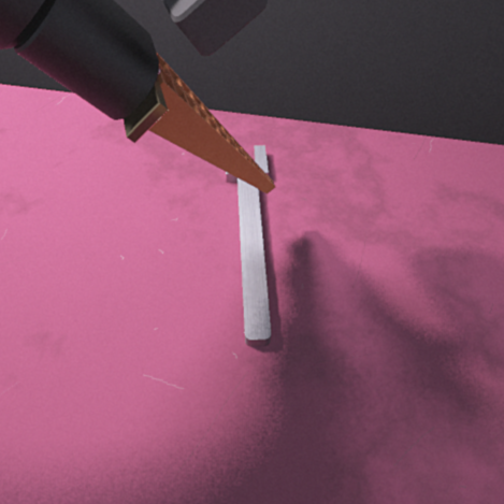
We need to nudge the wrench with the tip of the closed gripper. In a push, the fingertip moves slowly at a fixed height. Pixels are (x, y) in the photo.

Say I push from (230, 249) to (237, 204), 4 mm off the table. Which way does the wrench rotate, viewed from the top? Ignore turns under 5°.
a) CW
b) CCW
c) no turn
c
